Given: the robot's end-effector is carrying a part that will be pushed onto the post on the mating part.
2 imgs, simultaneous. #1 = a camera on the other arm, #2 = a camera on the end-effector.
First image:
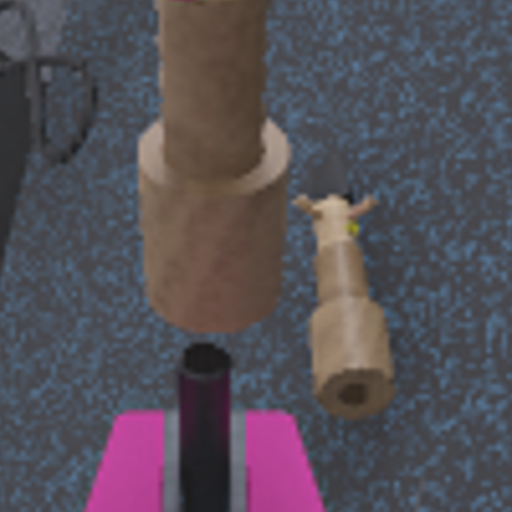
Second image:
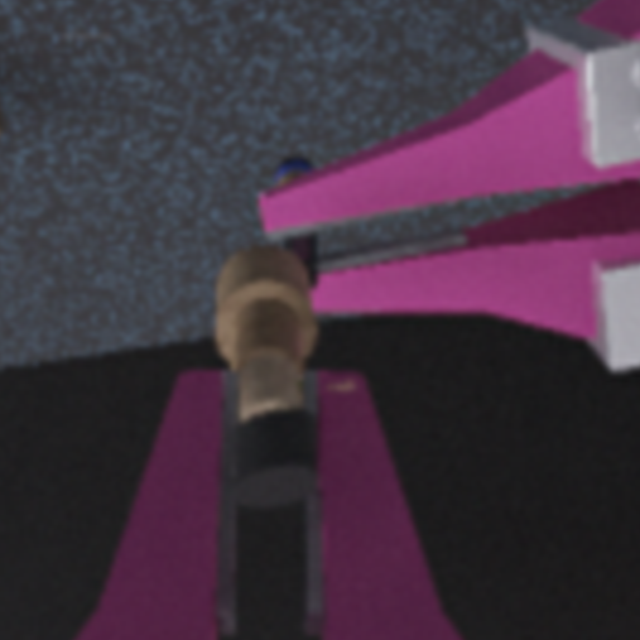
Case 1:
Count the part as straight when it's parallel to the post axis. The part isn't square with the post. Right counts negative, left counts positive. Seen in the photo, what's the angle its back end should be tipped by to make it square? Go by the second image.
2°
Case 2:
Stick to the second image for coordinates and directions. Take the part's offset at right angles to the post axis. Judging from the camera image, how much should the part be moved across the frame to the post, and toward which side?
6.2 mm toward the right
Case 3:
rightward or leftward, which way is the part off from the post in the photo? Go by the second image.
leftward
